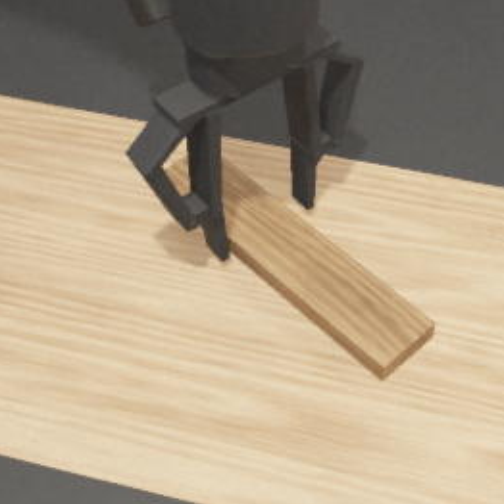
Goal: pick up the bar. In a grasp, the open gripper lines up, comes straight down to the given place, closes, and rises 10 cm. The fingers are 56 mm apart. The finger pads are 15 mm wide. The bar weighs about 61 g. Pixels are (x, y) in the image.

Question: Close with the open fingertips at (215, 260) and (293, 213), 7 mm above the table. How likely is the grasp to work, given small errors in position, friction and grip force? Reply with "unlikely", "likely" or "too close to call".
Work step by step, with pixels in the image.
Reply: Way in: clear.
The fingers overlap it by 7 mm from their tips.
Width at the pads: 40 mm
Once gripped, the pads press on it about 5° from head-on.
Weight: about 61 g
Center of mass: (285, 251), 21 mm horizontally from the middle of where it's gripped
The pads can hold that.
Answer: likely
